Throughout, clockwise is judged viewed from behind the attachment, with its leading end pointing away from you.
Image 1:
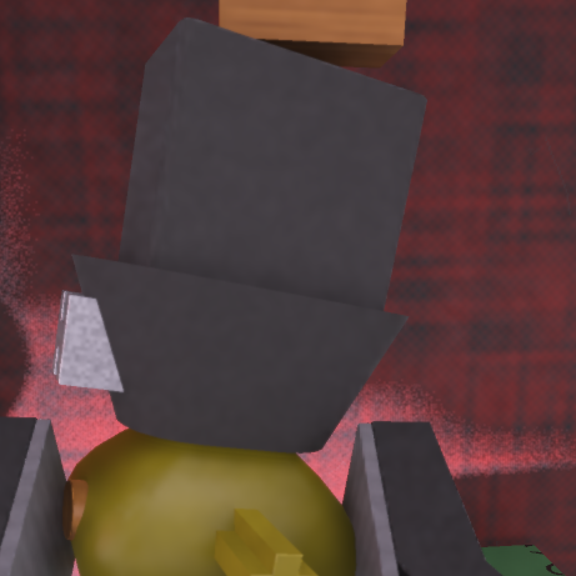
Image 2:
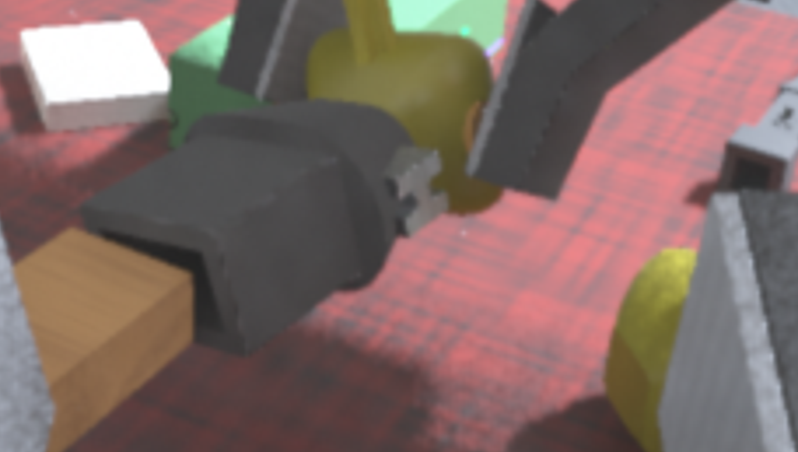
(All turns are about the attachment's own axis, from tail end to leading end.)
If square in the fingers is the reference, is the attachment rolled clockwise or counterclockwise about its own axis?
Clockwise

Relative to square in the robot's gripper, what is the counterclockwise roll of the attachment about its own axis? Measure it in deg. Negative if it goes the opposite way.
-18
